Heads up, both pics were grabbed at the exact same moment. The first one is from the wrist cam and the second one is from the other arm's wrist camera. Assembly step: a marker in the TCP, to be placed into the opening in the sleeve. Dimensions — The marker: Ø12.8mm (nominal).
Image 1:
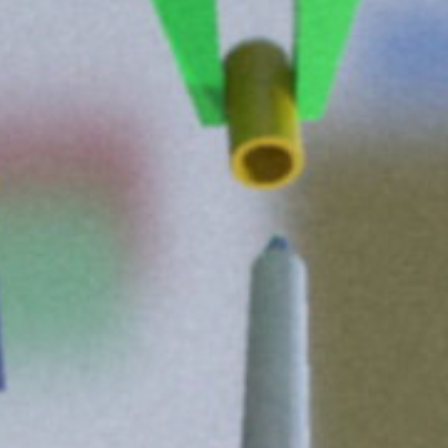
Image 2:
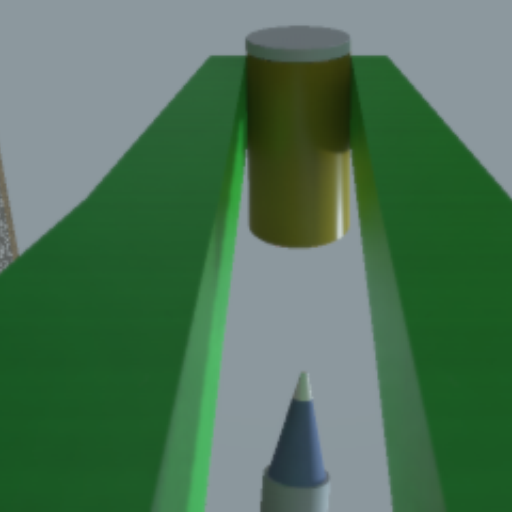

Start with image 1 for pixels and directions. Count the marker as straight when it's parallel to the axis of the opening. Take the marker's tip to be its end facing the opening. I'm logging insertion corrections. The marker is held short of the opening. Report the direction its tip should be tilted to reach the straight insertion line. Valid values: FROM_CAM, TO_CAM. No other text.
TO_CAM

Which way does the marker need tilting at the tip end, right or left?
Left

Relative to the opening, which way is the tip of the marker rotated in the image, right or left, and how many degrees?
Right, 4 degrees

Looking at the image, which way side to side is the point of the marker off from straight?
Right

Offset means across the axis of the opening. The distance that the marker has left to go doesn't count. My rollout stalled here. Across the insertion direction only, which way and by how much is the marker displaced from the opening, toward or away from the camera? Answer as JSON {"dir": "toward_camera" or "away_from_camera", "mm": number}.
{"dir": "toward_camera", "mm": 5}

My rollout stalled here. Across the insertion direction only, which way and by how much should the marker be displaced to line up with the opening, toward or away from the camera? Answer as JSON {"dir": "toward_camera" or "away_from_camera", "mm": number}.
{"dir": "away_from_camera", "mm": 5}

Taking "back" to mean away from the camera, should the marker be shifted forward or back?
back

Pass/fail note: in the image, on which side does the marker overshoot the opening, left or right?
Right

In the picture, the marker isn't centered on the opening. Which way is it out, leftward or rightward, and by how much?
Rightward, 1 mm
